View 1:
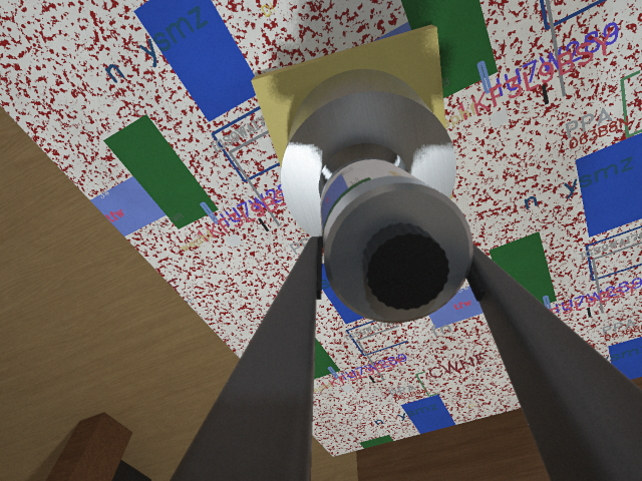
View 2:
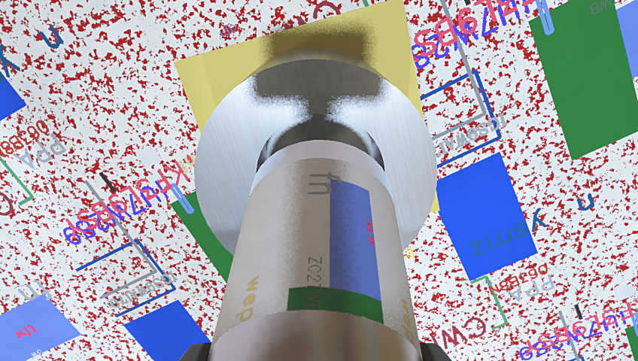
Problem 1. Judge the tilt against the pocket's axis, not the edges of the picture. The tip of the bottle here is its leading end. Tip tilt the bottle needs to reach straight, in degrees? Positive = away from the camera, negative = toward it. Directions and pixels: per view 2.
+15°
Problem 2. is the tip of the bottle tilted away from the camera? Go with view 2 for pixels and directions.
no
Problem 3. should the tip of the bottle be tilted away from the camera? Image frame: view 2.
yes
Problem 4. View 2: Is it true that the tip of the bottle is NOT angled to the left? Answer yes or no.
yes
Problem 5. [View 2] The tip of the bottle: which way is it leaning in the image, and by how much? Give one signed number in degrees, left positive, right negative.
-2°
